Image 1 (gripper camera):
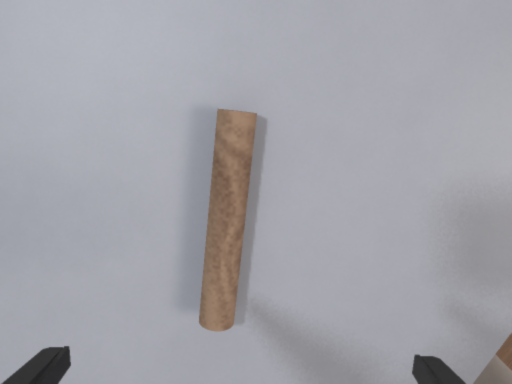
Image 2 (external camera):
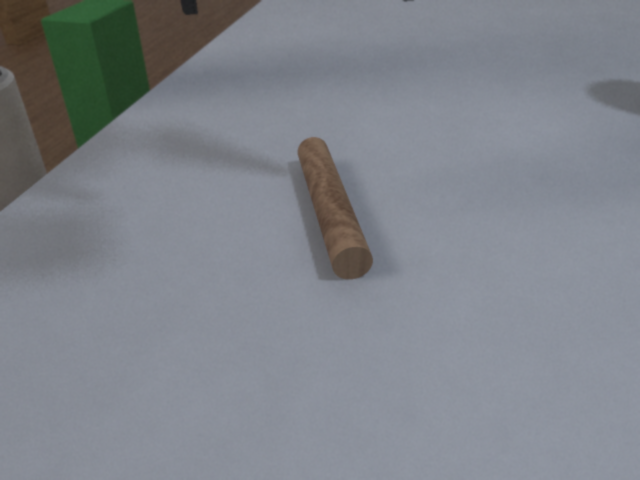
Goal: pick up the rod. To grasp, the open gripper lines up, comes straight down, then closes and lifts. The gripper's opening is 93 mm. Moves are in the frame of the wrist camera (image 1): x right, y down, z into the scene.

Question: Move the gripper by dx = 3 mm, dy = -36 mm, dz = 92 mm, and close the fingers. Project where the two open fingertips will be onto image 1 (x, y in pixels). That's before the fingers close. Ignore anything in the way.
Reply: (163, 208) and (344, 214)

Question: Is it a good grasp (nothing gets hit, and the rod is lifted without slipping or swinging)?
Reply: Yes
